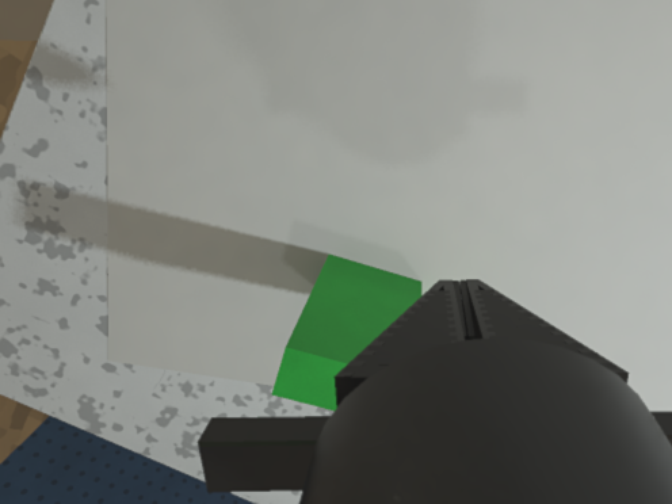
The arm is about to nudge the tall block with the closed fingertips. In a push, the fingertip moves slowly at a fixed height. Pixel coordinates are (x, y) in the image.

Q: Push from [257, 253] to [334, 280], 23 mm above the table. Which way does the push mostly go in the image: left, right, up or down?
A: right

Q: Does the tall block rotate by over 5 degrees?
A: Yes
